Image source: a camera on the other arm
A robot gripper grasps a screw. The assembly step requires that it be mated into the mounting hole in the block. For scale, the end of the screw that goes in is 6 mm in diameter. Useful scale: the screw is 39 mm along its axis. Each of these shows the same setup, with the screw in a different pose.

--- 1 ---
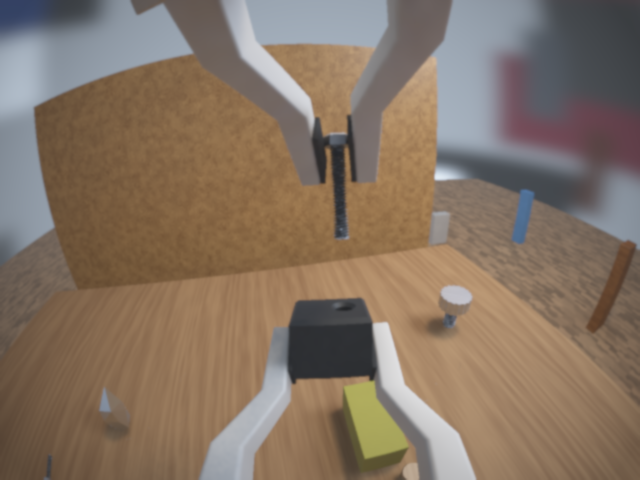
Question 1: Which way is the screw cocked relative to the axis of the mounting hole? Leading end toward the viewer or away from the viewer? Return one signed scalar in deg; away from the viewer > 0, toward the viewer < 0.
0
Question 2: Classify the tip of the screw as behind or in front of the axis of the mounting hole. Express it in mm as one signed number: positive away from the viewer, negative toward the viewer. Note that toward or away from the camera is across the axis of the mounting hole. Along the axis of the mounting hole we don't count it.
0
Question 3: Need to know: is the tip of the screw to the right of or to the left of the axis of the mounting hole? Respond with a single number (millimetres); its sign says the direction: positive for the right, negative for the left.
0
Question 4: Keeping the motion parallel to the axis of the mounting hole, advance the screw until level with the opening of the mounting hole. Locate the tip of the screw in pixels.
x=343, y=306
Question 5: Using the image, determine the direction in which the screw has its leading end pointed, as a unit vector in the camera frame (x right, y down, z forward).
[0.05, 0.99, 0.13]

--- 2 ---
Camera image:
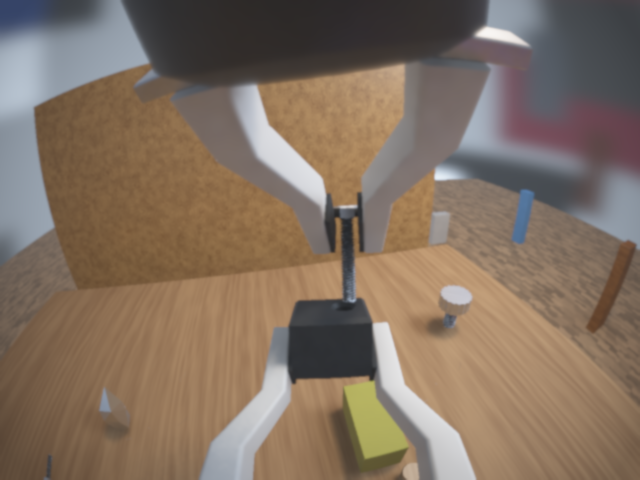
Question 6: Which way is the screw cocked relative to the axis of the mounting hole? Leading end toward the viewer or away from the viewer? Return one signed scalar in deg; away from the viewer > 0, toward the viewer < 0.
0
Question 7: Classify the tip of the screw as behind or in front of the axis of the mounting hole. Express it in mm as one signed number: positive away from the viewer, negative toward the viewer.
6
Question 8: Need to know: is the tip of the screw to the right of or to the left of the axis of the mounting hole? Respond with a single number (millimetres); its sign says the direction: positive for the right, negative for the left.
2
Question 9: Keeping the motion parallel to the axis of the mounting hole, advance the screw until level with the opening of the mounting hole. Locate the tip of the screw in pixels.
x=349, y=300
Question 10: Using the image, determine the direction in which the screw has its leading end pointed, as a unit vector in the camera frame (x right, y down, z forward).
[0.05, 0.99, 0.13]

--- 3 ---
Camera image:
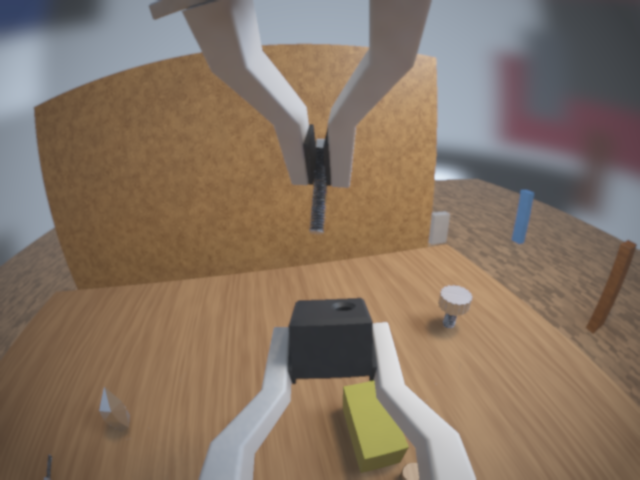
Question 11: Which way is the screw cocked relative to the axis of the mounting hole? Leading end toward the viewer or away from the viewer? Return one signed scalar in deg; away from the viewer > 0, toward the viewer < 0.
-18
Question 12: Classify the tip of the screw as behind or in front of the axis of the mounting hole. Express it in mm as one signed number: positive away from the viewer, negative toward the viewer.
2
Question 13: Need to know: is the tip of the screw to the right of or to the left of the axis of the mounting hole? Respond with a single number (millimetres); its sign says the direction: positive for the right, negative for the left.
-9
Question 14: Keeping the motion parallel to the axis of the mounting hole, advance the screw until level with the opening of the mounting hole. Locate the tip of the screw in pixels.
x=320, y=305
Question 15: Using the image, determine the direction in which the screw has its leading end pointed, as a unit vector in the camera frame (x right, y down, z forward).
[-0.08, 0.98, -0.18]

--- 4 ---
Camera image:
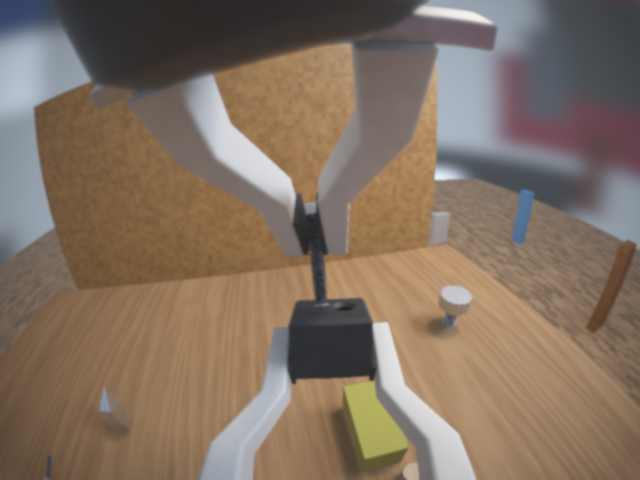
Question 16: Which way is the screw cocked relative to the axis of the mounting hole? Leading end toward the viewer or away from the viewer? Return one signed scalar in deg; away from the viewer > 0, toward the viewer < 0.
-22
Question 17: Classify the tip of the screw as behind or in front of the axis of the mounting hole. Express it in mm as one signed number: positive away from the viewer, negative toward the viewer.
-7
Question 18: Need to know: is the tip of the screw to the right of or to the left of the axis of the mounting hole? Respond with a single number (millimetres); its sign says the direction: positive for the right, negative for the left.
-8
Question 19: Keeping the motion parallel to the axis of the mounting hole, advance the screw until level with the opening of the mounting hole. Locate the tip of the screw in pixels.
x=322, y=313
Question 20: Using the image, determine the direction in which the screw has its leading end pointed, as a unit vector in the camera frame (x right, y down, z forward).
[0.09, 0.97, -0.24]
